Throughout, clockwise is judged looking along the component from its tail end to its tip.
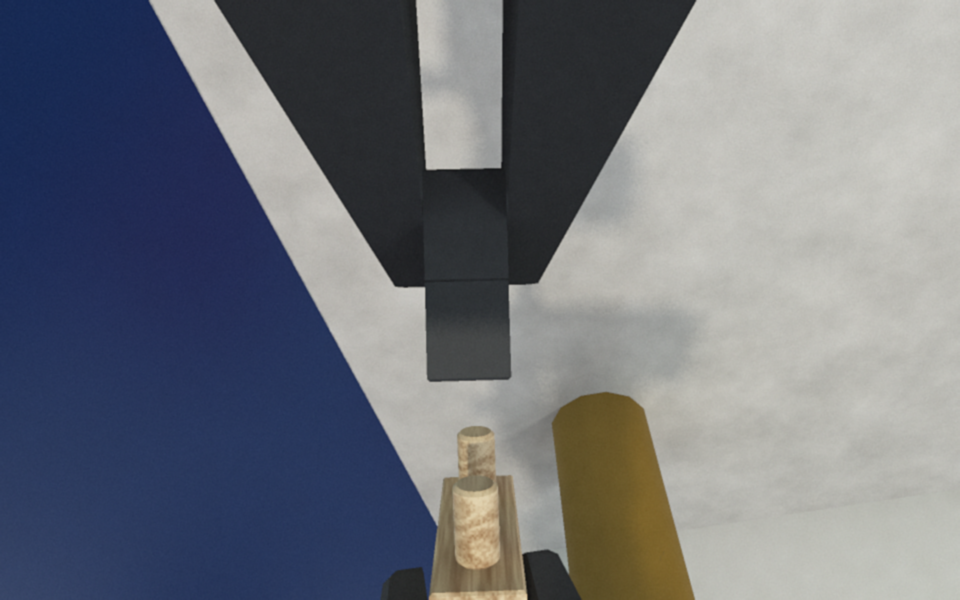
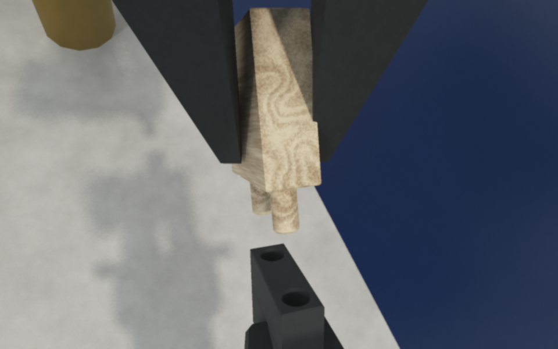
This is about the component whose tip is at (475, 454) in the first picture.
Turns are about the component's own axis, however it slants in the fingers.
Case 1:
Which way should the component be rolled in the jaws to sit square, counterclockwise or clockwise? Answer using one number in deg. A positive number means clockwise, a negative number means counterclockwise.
17
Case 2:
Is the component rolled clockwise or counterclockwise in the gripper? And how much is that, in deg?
Counterclockwise, 17°
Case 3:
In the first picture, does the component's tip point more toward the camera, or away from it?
Toward
